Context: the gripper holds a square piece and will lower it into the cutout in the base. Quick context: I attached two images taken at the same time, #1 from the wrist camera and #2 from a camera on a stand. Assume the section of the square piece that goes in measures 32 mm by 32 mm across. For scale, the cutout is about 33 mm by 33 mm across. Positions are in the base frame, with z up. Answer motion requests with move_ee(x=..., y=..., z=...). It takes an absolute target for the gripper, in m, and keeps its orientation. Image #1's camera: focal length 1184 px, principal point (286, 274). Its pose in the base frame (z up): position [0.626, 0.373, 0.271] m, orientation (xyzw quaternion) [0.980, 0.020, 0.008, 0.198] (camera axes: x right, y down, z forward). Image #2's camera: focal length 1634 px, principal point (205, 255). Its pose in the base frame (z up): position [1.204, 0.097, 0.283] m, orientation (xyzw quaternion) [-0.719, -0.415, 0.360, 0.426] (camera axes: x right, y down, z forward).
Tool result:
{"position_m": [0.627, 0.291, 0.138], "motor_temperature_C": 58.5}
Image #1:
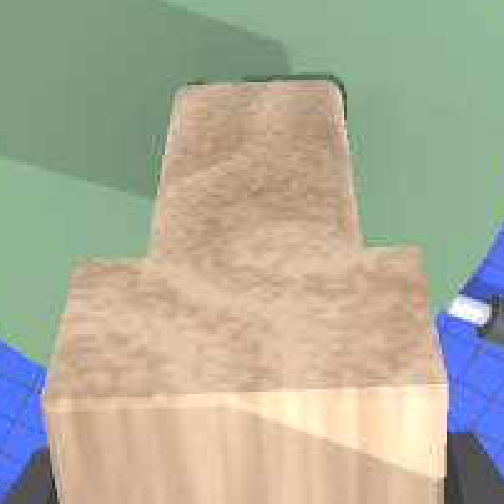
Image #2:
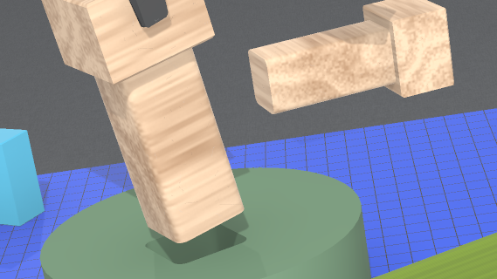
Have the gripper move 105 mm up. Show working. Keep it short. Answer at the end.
Now at [0.627, 0.291, 0.138]
Move by [0.000, 0.000, 0.105]
x: 0.627 + 0.000 = 0.627
y: 0.291 + 0.000 = 0.291
z: 0.138 + 0.105 = 0.243
Final answer: move_ee(x=0.627, y=0.291, z=0.243)
